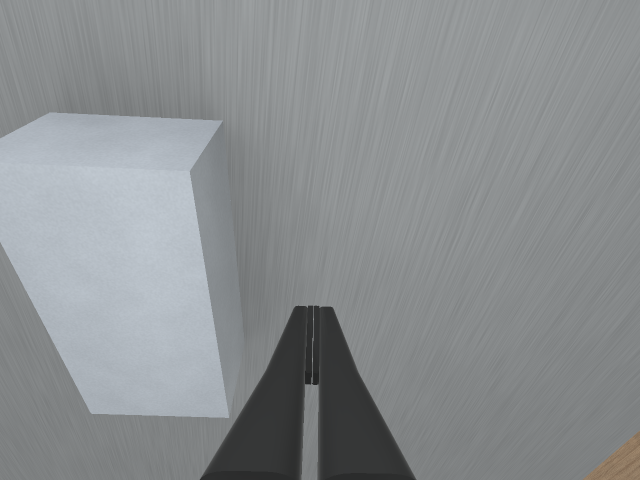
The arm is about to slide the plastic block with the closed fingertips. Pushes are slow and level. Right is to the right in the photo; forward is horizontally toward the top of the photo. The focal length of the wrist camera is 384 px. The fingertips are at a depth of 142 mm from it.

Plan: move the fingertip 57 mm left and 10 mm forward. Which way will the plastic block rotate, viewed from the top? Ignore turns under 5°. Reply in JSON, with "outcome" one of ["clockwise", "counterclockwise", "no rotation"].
{"outcome": "no rotation"}
